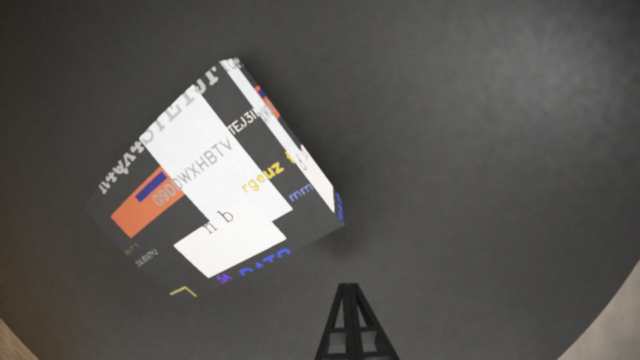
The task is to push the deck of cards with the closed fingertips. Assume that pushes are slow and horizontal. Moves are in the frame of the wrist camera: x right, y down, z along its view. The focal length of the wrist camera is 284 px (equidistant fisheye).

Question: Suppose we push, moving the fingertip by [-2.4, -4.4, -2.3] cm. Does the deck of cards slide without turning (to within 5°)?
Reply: No
